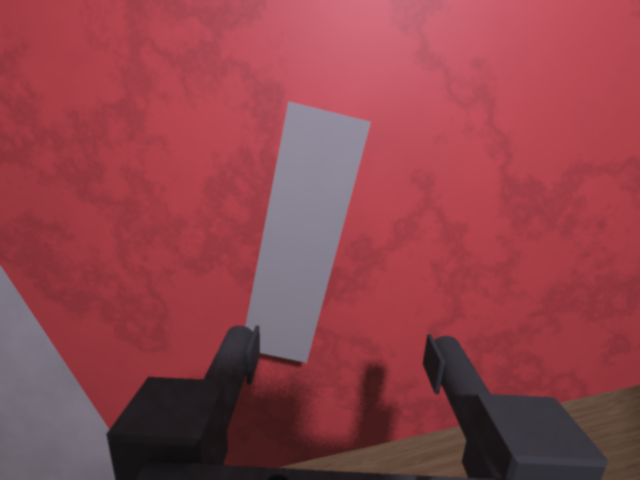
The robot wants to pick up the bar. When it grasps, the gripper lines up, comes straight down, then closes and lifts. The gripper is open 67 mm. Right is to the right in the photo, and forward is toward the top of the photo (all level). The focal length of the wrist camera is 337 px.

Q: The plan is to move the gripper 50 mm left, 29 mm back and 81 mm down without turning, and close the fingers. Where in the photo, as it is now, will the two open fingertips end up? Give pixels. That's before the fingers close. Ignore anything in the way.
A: (210, 304) and (311, 309)

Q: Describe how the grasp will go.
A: A finger hits the bar on the way in.

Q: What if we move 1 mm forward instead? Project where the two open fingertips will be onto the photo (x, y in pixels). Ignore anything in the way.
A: (259, 337) and (424, 345)

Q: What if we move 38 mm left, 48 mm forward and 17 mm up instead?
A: (122, 240) and (333, 251)

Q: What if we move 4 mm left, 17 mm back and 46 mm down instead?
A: (269, 317) and (391, 323)

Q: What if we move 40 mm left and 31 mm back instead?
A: (172, 400) and (324, 408)

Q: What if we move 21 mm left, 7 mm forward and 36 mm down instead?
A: (231, 285) and (364, 292)

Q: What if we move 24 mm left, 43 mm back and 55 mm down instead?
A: (241, 347) and (352, 352)

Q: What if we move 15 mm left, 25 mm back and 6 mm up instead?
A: (225, 400) and (386, 409)
